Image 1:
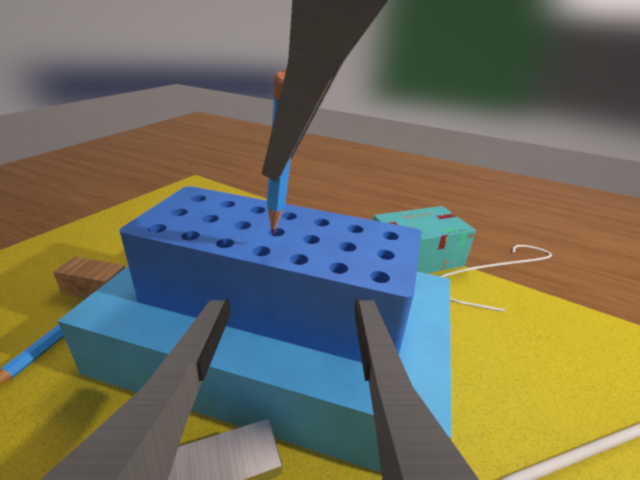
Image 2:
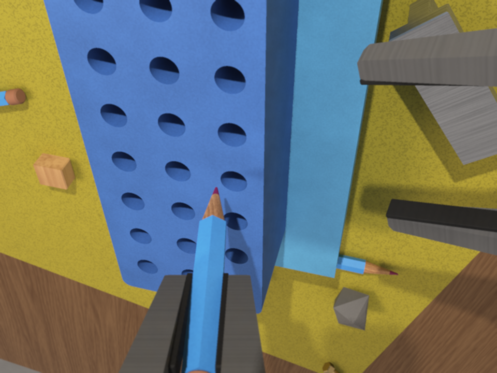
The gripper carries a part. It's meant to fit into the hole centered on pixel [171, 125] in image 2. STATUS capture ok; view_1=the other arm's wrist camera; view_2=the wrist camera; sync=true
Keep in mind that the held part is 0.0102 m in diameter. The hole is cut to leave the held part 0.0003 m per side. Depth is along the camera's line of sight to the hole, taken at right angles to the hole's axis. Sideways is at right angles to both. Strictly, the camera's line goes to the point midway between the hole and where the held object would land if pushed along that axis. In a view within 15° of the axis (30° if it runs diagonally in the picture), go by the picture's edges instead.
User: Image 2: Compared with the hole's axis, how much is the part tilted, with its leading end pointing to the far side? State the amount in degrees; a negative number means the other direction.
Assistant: 16
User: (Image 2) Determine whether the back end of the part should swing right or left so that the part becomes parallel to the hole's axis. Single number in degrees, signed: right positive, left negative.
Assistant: -9
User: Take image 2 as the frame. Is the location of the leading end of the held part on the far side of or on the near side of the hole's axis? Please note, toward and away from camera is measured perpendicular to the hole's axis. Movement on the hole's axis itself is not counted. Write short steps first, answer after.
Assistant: Image 2: leading end at [216, 188], hole at [171, 125]
Image 1: leading end at [272, 234], hole at [311, 239]
Let g be the gap along the axis, d the offset away from image 2's camera, and s the offset to the right in image 2
s ≈ 25.2 mm
In image 2 it looks 11.5 mm out along the axis: 0.7 g + 0.71 d - 0.06 s = 11.5
In image 1 it looks -22.1 mm across the axis (right is positive): -0.77 d - 0.64 s = -22.1
Solving: g = 10.7 mm, d = 7.8 mm
Answer: Far side
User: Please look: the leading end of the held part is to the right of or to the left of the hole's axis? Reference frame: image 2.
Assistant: Right
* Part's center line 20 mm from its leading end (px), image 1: [275, 209]
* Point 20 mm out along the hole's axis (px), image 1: [312, 210]
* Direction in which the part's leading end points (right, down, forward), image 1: [-0.16, 0.64, 0.75]
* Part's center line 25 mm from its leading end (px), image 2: [212, 230]
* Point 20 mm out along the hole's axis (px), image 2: [150, 160]
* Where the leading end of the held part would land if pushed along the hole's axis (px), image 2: [224, 169]
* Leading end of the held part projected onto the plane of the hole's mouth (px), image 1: [272, 250]
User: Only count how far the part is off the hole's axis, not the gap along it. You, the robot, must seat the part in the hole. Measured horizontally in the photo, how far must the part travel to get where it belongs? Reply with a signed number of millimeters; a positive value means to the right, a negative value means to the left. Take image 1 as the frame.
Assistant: +22.9 mm
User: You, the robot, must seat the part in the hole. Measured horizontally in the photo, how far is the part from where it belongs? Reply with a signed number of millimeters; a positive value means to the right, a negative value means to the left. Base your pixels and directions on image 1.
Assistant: -22.9 mm
